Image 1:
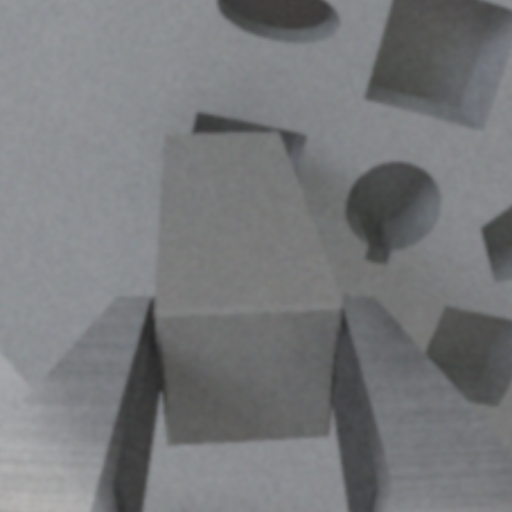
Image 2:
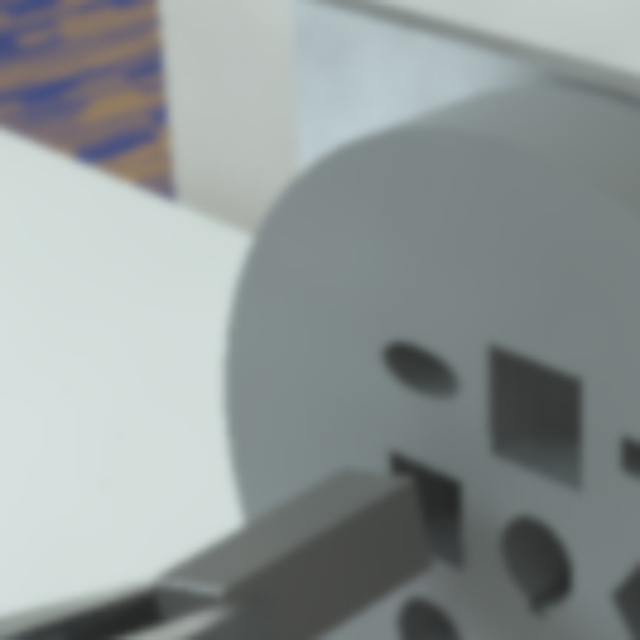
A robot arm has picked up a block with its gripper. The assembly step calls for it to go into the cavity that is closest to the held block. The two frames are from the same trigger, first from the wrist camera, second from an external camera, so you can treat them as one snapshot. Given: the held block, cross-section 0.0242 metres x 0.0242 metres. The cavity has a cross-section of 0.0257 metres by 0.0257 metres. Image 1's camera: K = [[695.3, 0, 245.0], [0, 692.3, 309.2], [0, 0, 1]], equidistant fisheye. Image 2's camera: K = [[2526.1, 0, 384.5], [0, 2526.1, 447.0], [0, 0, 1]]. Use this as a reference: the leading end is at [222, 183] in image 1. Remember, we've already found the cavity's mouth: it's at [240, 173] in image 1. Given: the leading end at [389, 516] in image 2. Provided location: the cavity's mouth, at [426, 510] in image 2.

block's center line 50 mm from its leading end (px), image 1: [239, 308]
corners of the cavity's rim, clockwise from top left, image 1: [196, 111], [307, 134], [280, 232], [176, 212]
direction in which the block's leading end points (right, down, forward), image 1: [-0.08, -0.55, 0.83]
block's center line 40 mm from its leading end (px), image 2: [280, 582]
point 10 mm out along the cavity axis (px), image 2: [397, 524]
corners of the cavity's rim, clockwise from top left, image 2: [388, 449], [461, 481], [463, 571], [392, 537]
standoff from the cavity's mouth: 9 mm
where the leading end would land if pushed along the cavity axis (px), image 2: [414, 503]
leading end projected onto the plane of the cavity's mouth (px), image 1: [223, 169]
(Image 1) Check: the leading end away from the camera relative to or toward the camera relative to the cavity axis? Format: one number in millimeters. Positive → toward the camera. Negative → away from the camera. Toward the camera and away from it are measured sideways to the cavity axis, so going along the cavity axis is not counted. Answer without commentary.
1
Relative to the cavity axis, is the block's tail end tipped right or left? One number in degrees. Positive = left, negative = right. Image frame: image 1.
-5
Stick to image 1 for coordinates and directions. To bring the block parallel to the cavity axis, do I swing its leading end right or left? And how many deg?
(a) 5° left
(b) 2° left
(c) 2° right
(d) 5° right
d
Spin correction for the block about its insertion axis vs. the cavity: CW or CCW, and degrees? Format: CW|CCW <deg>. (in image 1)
CW 12
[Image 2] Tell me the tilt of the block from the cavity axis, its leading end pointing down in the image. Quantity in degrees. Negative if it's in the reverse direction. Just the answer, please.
-3
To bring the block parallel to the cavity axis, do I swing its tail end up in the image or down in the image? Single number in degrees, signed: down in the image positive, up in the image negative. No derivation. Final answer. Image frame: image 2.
-3
